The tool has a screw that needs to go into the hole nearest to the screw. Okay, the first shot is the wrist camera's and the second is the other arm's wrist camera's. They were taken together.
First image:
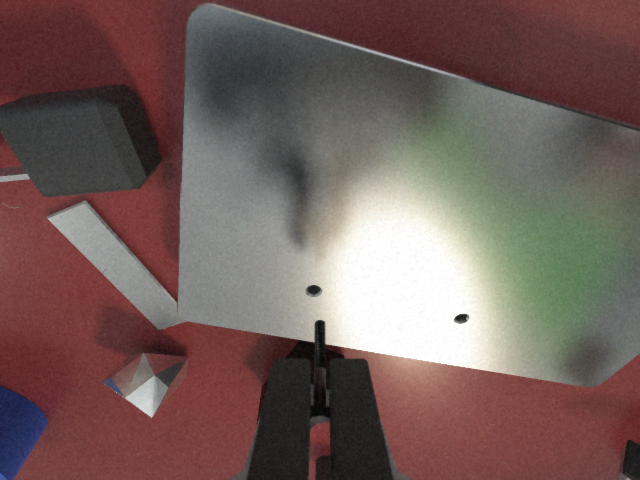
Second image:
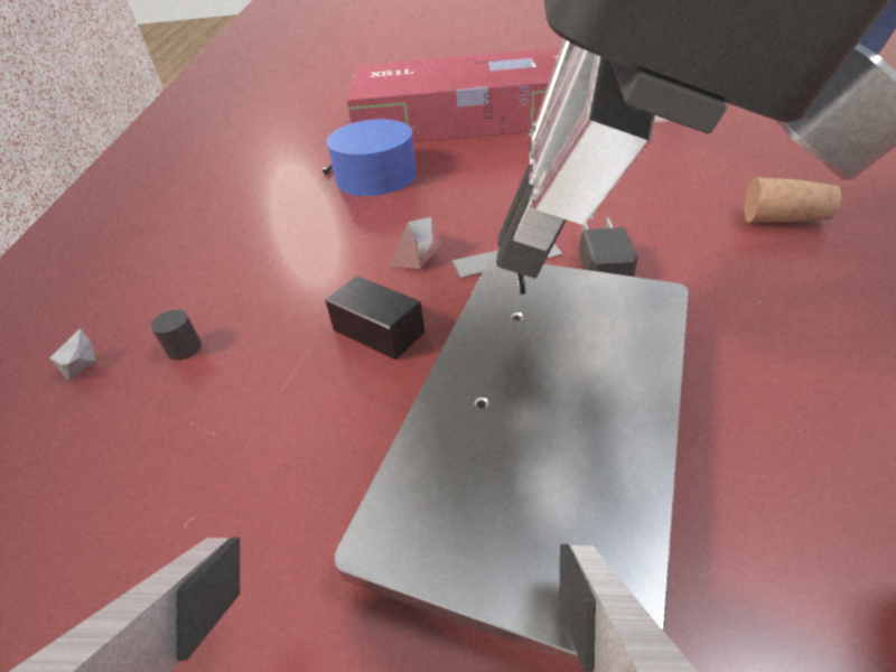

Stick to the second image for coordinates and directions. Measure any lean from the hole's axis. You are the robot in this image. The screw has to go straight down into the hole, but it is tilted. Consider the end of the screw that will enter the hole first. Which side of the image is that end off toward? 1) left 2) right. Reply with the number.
2
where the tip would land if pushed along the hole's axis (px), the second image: (521, 319)
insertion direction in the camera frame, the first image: [0.00, -0.58, 0.81]
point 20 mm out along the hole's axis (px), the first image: (312, 344)
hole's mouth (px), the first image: (313, 291)
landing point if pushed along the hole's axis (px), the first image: (320, 286)
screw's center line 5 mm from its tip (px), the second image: (521, 282)
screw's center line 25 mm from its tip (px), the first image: (319, 418)
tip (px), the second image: (522, 292)
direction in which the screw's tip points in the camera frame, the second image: [0.19, 0.74, 0.65]
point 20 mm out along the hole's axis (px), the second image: (517, 278)
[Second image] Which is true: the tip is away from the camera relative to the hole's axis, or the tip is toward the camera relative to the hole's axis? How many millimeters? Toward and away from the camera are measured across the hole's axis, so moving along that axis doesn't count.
toward, 1.9 mm
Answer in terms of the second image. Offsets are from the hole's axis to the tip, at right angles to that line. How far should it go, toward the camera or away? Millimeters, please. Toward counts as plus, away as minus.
-1.9 mm
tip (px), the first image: (320, 322)
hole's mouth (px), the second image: (517, 316)
